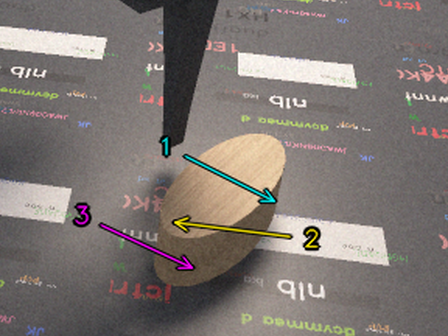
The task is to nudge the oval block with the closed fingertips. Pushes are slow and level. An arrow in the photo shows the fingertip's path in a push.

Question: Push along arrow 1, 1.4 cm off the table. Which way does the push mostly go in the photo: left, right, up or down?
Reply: right

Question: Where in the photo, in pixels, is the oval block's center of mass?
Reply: (221, 205)

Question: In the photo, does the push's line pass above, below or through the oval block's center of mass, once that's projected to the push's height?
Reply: Above it

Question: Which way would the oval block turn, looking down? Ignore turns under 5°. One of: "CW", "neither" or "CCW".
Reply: CW
